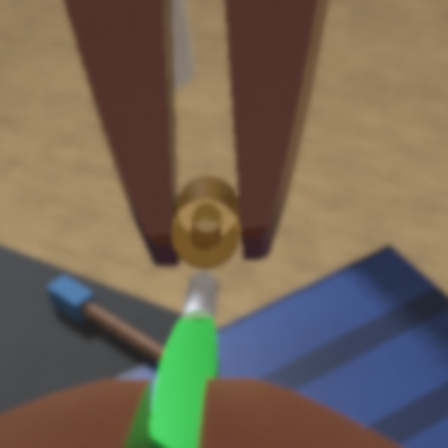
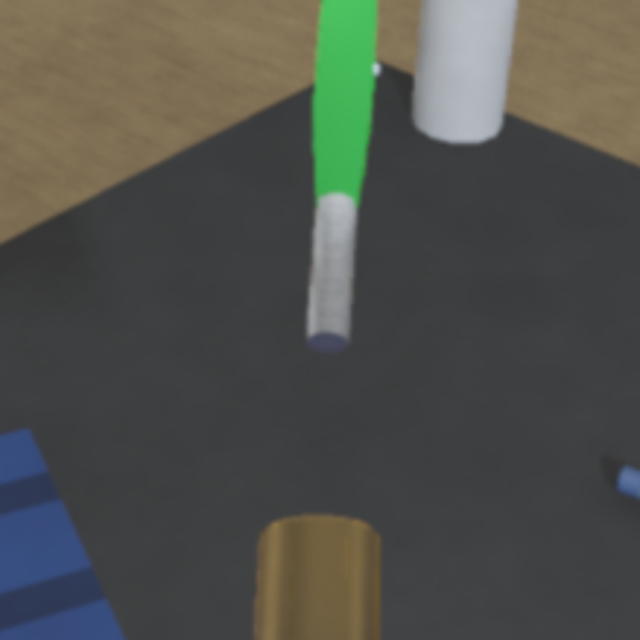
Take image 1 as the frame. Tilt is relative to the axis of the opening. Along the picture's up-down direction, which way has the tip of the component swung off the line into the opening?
Upward

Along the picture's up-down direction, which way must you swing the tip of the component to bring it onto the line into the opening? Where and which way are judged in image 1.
Downward

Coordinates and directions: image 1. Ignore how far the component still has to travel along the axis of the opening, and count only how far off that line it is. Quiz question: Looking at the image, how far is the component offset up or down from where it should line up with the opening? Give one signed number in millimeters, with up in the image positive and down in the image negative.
-3.0 mm
